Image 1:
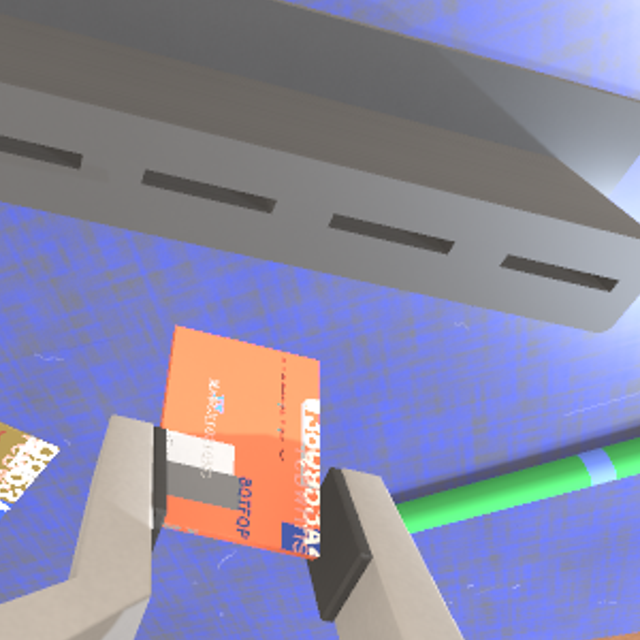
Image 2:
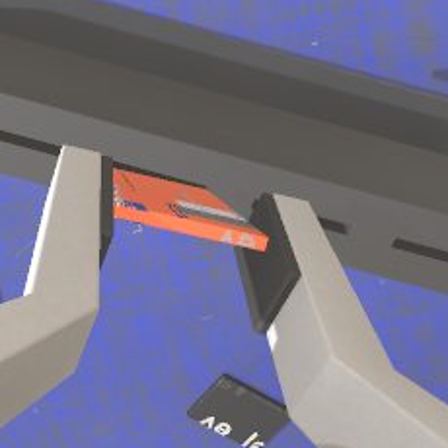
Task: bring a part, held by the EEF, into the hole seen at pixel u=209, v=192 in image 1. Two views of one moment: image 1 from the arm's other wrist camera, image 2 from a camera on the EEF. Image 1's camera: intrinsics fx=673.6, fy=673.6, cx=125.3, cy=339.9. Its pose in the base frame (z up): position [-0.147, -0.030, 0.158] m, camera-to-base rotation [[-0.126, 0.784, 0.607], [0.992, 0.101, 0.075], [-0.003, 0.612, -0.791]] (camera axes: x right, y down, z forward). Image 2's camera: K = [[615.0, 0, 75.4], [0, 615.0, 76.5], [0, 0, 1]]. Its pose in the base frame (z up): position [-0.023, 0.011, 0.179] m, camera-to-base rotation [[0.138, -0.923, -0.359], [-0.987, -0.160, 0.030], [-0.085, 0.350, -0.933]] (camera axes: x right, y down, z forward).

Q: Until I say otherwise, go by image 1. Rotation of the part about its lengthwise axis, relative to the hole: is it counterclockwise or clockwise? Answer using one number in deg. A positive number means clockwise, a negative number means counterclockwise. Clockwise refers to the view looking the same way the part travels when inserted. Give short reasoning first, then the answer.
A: Across its leading end, its midline runs from (174, 328) to (316, 362)
Matched to the hole, that would run from (175, 327) to (315, 363)
So it's rolled about 1° counterclockwise
Final answer: -1

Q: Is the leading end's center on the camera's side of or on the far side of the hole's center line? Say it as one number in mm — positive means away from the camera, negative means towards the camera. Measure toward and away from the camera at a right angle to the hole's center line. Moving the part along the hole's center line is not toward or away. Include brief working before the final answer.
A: Image 1: leading end at (246, 345), hole at (209, 192)
Image 2: leading end at (146, 181), hole at (159, 178)
Let g be the gap along the axis, d the offset away from image 1's camera, and s the offset to the right in image 1
s ≈ 0.4 mm
In image 1 it looks 25.2 mm out along the axis: 0.44 g + 0.9 d = 25.2
In image 2 it looks 0.3 mm out along the axis: 0.5 g - 0.86 d + 0.12 s = 0.3
Solving: g = 26.4 mm, d = 15.1 mm
Final answer: 15.1

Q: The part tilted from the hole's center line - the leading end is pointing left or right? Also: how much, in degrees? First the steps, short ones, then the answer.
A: Leading end at (246, 345)
30 mm back along its center line: (234, 526)
If it were straight, that would be at (279, 492)
The difference has a component of 52.7 px left
At about 7.64 px/mm, that's 52.7 / 7.64 = 6.9 mm
Its back end leans asin(6.9 / 30) = 13° that way, so its leading end points right
Final answer: 13° right

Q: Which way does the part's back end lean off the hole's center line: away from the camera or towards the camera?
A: away

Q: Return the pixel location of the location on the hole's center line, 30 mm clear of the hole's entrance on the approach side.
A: (229, 282)

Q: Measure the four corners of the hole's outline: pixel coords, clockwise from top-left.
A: (145, 169), (277, 200), (271, 214), (141, 183)

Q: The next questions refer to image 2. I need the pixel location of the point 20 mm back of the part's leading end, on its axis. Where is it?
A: (169, 206)

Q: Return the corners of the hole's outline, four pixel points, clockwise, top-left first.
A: (112, 160), (210, 187), (206, 197), (109, 170)

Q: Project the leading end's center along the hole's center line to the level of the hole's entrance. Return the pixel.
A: (144, 124)

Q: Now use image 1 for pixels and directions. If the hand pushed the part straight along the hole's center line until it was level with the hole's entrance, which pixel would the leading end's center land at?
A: (227, 261)

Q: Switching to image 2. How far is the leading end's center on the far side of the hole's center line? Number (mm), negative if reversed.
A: -14.8

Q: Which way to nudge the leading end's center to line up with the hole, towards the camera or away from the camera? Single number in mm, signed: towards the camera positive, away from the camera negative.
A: -14.8
